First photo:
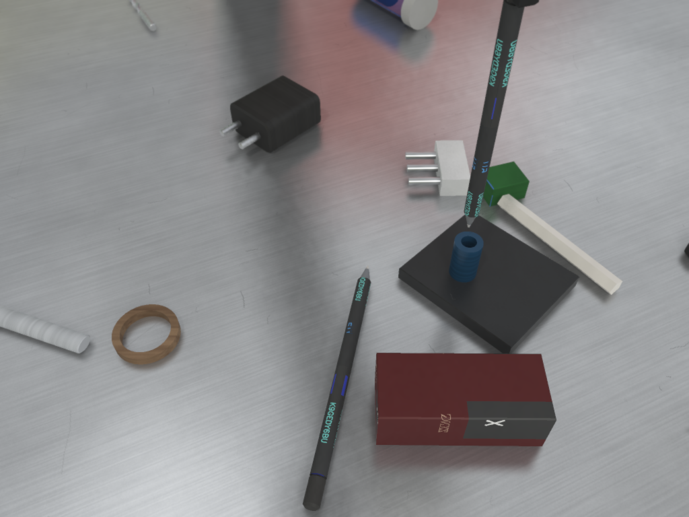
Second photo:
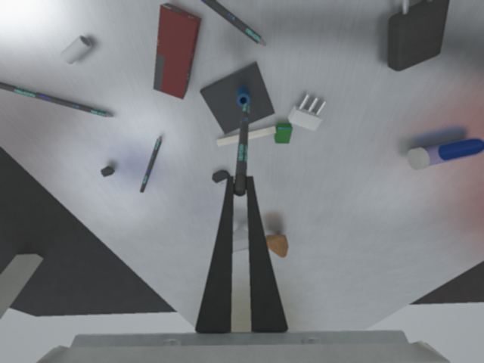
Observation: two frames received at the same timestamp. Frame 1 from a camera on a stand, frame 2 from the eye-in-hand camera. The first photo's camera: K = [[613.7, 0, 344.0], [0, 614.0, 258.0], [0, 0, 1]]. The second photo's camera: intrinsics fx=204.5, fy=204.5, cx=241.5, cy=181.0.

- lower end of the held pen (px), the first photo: (468, 227)
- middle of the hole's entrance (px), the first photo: (469, 241)
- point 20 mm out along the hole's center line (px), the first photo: (475, 213)
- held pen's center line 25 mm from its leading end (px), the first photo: (475, 191)
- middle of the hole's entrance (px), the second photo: (243, 100)
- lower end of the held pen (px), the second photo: (246, 103)
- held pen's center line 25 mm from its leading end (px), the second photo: (245, 113)
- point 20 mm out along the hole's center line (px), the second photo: (243, 108)
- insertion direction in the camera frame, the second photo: [-0.01, -0.70, 0.72]
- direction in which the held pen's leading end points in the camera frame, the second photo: [0.04, -0.67, 0.74]
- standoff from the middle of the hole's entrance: 8.1 mm
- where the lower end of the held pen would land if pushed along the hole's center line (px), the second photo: (245, 100)
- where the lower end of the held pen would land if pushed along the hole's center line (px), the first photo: (466, 238)

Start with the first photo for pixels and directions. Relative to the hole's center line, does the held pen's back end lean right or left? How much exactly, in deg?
0°

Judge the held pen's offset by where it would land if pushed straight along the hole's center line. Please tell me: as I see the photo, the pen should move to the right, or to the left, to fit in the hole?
To the right

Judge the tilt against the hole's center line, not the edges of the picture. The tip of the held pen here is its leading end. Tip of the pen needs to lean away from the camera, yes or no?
No
